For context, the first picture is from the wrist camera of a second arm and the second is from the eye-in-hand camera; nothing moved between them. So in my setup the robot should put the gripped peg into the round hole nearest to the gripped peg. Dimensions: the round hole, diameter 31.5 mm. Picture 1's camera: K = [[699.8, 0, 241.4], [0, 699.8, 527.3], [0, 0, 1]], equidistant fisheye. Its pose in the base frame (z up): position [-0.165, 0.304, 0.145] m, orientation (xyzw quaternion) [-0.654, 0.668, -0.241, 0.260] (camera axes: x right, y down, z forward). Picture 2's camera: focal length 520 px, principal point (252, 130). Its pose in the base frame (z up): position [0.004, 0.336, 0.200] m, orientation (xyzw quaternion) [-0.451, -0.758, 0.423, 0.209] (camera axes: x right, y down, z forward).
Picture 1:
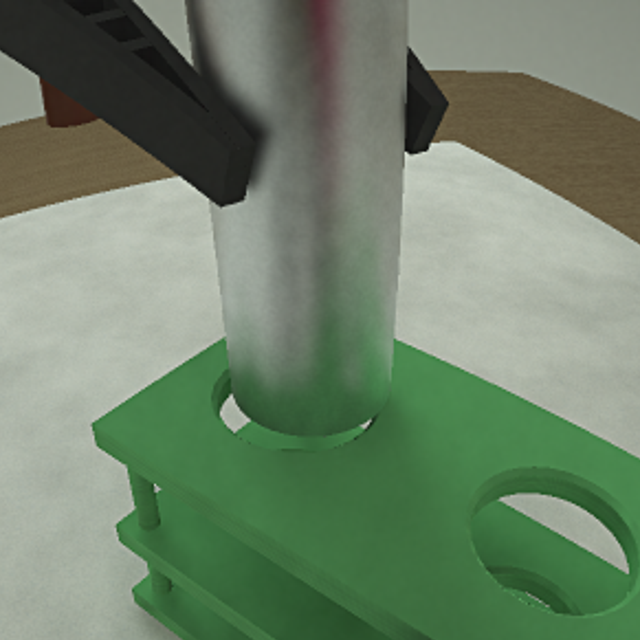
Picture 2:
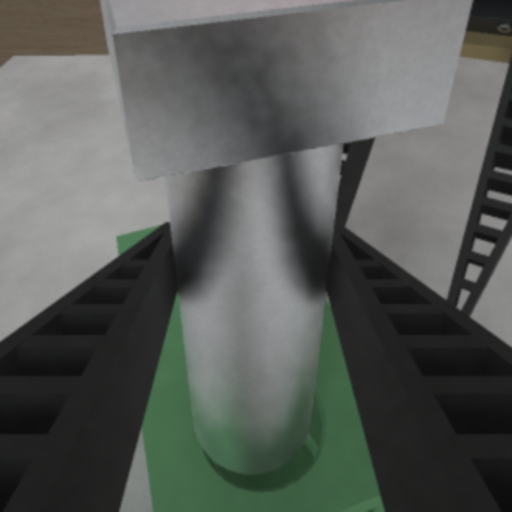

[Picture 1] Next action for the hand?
Swing the gripped peg's back end 3° right and 3° to the far side, pivoting on its tip. Move the gripped peg 3 mm left and 1 mm to the near side. Then push it straight in.
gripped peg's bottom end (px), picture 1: (311, 389)
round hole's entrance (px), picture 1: (296, 395)
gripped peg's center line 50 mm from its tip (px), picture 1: (303, 149)
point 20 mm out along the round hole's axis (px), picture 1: (298, 308)
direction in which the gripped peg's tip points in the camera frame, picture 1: [0.08, 0.63, 0.77]
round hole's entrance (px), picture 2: (262, 420)
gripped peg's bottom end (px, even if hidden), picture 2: (252, 413)
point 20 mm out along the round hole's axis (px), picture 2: (257, 377)
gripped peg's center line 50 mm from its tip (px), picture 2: (252, 287)
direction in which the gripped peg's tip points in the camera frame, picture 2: [0.00, 0.84, 0.55]
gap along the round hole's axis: 1 mm
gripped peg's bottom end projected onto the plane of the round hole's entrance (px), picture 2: (252, 415)
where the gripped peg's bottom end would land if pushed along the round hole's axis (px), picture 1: (310, 394)
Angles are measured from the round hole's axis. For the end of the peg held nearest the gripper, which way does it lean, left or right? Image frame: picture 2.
right
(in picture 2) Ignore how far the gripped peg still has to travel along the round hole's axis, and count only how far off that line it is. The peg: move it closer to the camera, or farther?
Closer
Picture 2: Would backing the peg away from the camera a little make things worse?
Yes
